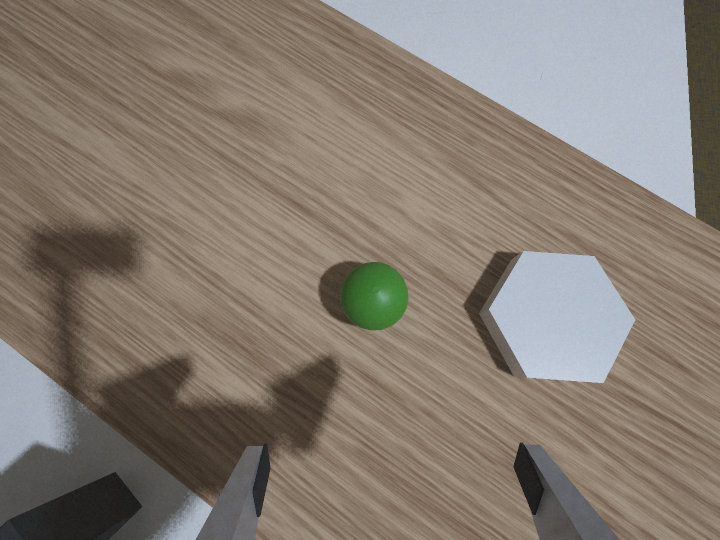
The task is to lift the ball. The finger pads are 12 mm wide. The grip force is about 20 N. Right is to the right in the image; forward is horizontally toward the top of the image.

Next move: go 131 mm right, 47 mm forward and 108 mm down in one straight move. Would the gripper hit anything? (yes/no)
yes
